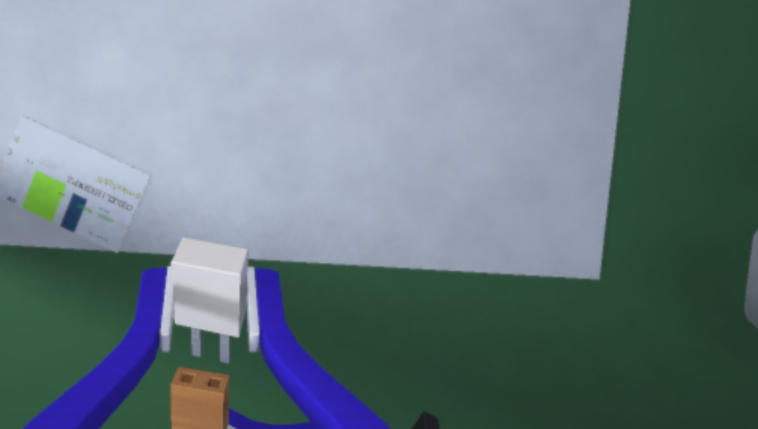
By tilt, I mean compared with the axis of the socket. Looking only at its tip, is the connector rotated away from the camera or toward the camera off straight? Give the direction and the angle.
Away from the camera, 15.8°
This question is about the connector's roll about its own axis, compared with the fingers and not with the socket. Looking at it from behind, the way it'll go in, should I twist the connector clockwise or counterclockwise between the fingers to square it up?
counterclockwise
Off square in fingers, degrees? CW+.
+14.9°
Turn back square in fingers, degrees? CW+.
-14.9°
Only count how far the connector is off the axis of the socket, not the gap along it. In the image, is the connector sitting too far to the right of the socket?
Yes
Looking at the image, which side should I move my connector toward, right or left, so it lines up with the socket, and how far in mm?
Left, 3.1 mm
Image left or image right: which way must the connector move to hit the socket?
Image left
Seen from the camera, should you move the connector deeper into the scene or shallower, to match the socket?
Deeper
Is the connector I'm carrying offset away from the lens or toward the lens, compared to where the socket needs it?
It's offset toward the lens.
